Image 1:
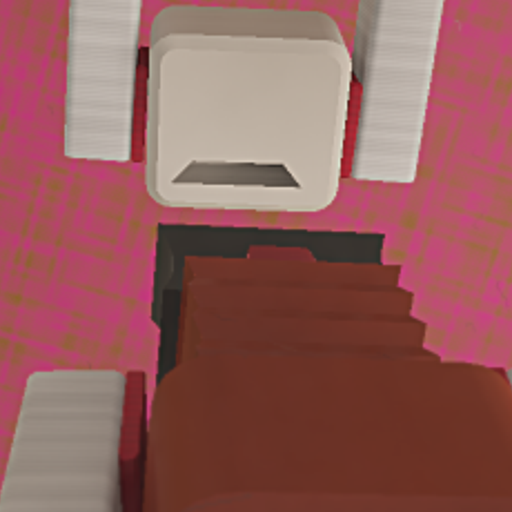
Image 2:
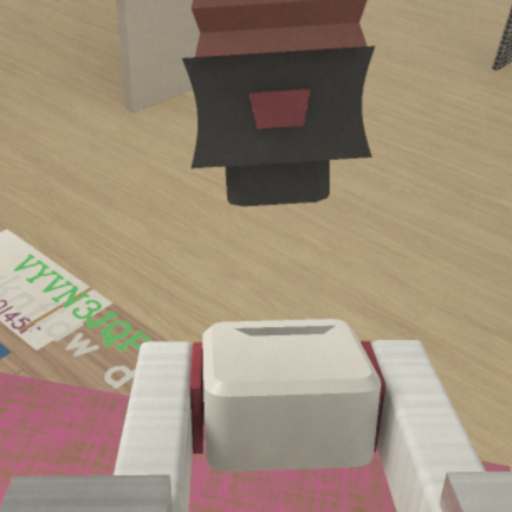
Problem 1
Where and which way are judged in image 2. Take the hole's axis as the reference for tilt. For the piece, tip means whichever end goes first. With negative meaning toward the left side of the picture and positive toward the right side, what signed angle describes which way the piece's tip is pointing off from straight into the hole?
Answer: +3°
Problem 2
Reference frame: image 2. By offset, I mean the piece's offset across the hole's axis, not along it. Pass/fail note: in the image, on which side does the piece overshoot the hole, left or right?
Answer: Left
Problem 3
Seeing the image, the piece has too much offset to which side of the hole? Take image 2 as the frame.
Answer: The left
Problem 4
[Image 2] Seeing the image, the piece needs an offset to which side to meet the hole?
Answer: The right
